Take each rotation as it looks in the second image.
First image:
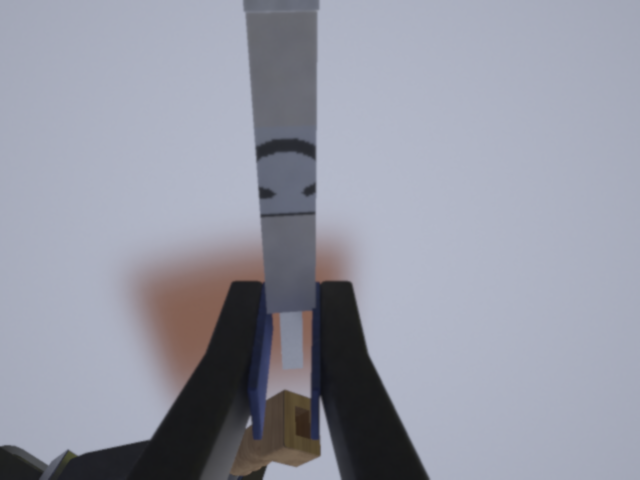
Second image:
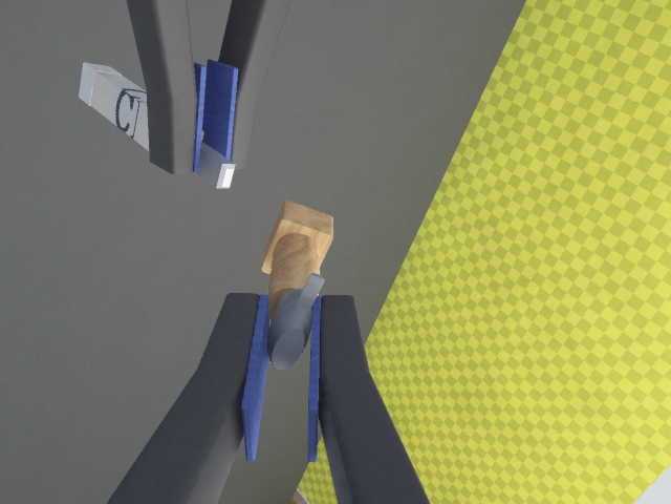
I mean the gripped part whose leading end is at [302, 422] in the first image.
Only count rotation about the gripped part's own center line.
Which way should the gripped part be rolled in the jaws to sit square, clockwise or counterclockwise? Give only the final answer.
Counterclockwise

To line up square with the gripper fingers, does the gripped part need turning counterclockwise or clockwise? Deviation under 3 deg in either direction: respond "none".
Counterclockwise
